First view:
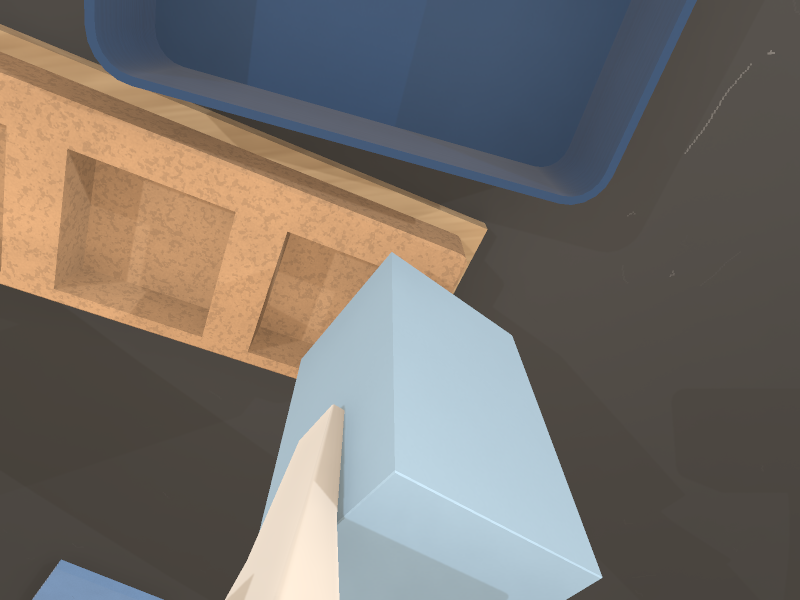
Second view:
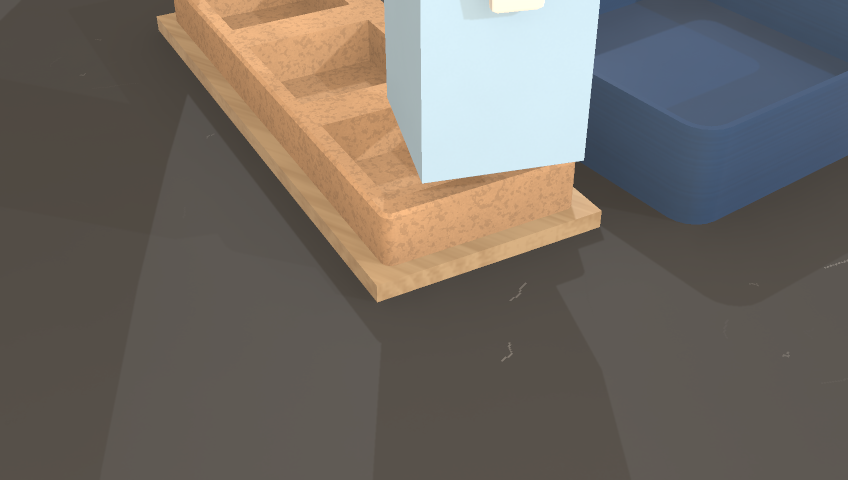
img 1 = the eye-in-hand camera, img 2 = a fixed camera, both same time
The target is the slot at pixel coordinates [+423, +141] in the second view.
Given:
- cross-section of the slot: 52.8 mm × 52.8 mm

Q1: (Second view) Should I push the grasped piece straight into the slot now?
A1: No. Tilt the grasped piece's tail end 2° further from the camera, pivoting on its tip. Roll it 15° anticlockwise, as seen from its tail end. Move the grasped piece 19.3 mm to the left and 16.7 mm further from the camera. Then guide it straight in.
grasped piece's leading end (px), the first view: x=405, y=347
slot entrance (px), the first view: x=336, y=320
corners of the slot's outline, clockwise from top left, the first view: x=287, y=231, x=431, y=285, x=376, y=394, x=247, y=352
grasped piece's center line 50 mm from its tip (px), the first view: x=411, y=462
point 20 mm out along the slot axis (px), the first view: x=329, y=351
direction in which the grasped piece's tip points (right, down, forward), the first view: [-0.02, -0.51, 0.86]
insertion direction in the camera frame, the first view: [0.00, -0.48, 0.88]
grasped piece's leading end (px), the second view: x=481, y=128
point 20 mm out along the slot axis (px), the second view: x=423, y=89
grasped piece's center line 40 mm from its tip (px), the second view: x=484, y=15
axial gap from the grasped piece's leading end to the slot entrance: 15.2 mm
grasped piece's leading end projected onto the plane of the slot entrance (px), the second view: x=480, y=168
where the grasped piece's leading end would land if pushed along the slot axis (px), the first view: x=405, y=323

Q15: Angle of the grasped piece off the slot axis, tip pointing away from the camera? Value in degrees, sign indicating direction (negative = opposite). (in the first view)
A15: -2

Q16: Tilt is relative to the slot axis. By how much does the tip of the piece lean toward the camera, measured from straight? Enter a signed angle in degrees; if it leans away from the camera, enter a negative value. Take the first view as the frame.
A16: 2°

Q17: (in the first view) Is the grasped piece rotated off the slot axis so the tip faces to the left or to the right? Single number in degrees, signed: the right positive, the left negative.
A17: -1
